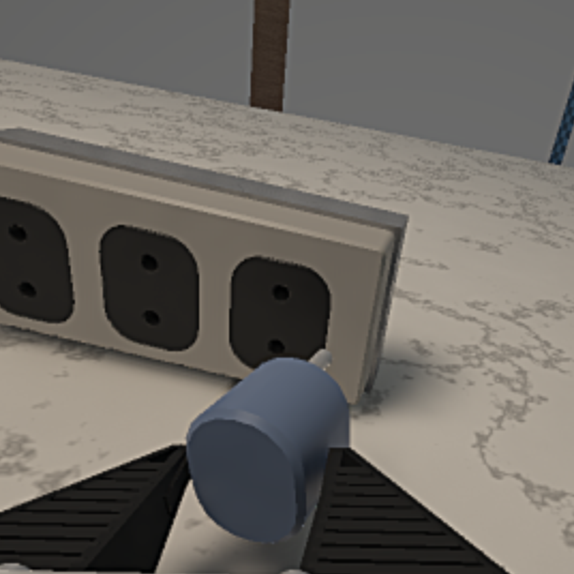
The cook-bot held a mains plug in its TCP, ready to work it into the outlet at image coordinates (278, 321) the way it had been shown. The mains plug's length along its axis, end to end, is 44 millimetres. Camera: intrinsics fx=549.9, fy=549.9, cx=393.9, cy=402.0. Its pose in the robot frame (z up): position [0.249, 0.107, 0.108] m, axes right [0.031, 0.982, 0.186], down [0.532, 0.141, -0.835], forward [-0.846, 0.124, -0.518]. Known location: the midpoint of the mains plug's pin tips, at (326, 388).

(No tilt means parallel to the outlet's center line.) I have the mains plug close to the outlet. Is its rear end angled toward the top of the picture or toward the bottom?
Top
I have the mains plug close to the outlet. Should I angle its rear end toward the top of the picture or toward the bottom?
Bottom
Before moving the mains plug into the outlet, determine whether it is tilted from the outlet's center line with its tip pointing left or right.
right
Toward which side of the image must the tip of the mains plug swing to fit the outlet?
Left
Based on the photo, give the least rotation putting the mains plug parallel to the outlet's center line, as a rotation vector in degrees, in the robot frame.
[0, 1, 9]
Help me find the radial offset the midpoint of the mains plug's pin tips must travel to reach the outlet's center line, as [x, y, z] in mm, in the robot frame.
[-3.9, -23.9, -0.1]
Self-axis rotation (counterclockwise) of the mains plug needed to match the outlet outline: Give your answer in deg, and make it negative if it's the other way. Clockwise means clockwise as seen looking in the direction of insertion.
-10
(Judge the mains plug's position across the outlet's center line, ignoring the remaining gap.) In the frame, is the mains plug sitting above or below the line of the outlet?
Below
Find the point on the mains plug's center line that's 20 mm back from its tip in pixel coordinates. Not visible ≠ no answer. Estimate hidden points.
(294, 425)
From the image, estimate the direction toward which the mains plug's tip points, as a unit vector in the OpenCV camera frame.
[0.28, -0.45, 0.85]
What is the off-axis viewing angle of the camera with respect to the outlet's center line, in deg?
29
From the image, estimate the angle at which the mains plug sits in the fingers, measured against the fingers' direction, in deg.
16
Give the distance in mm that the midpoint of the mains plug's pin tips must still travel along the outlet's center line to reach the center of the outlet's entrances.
34.1 mm
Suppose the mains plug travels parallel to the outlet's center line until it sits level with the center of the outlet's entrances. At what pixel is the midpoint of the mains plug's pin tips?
(351, 337)
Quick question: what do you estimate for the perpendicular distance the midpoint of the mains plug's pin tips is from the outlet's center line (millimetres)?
24.2
